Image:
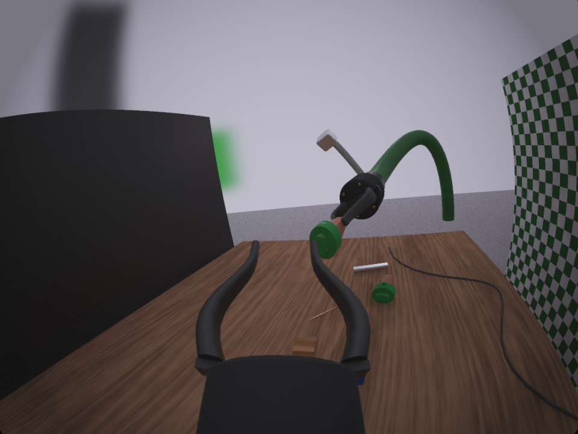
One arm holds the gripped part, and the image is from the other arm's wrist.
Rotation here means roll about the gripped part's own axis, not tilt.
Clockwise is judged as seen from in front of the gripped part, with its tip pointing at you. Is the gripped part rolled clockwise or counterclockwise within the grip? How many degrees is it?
27° clockwise

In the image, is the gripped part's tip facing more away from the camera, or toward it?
toward

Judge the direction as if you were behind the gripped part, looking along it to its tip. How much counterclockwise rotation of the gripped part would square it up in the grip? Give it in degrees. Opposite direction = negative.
-27

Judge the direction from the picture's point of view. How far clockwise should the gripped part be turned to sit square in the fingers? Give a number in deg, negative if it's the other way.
-27
